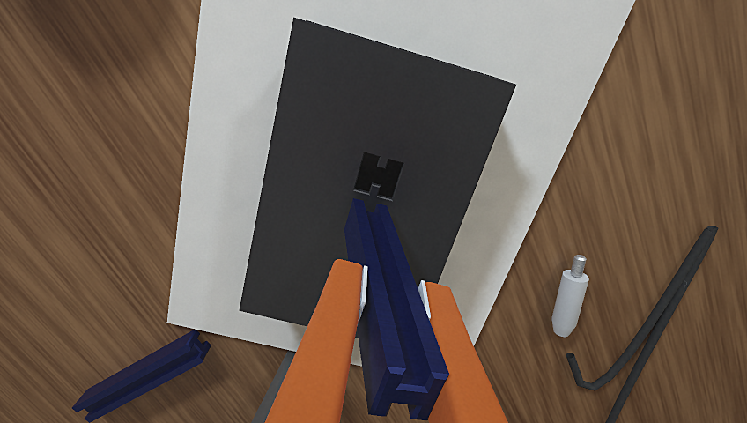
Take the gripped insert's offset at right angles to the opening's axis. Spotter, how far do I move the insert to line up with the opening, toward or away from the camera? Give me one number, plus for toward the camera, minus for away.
+15.1 mm
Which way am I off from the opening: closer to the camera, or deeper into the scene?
Deeper into the scene.
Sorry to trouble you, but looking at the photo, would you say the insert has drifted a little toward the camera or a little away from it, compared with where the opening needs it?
away
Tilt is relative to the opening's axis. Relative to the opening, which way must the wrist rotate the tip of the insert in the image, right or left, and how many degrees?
Right, 7.6 degrees
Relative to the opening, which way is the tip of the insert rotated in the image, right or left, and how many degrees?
Left, 7.6 degrees
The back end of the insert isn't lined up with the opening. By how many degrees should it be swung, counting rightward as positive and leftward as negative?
-7.6°
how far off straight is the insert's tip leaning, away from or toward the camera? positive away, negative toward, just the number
-2.0°
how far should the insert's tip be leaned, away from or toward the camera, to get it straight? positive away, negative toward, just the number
+2.0°
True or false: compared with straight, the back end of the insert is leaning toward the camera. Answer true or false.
false
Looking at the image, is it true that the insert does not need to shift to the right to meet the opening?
No
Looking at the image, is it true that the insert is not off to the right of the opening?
Yes
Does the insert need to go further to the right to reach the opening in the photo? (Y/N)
Y
